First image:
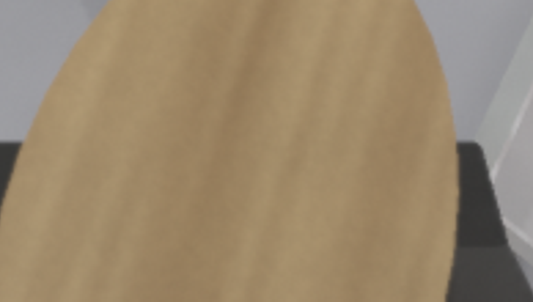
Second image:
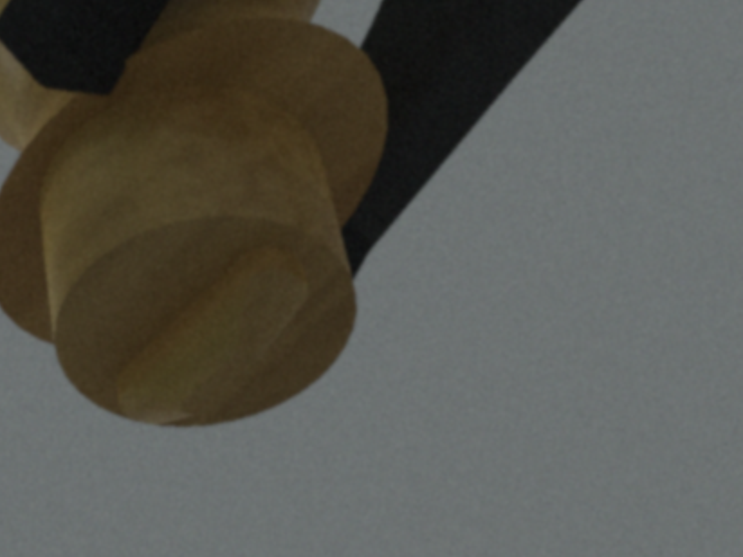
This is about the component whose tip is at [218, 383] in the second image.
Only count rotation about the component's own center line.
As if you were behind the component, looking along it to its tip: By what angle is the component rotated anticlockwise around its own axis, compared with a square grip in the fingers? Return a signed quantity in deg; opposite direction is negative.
-20

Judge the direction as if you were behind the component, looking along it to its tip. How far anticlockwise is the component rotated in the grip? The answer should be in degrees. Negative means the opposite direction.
-20

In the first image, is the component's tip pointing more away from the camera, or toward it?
Away

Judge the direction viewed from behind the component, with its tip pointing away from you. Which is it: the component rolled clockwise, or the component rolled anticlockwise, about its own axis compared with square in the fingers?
Clockwise
